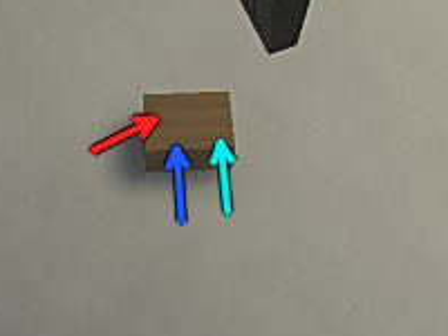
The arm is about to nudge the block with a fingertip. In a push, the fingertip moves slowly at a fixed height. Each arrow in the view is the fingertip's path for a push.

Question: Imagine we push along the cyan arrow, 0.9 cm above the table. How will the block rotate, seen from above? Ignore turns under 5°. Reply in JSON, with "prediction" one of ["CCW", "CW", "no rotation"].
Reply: {"prediction": "CCW"}
